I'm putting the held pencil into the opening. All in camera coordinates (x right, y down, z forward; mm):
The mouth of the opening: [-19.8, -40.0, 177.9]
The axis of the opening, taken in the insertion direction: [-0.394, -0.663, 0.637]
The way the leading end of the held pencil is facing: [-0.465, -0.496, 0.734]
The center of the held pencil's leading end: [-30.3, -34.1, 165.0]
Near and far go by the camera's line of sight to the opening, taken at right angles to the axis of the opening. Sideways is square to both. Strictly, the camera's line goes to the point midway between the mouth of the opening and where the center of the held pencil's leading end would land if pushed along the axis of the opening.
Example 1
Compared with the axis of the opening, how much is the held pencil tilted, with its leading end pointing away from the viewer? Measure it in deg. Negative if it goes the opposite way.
9
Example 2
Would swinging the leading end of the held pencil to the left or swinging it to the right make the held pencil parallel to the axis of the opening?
right
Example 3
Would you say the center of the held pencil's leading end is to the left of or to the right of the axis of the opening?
left
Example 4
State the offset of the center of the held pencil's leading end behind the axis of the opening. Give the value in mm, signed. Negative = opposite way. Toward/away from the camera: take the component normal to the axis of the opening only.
-10
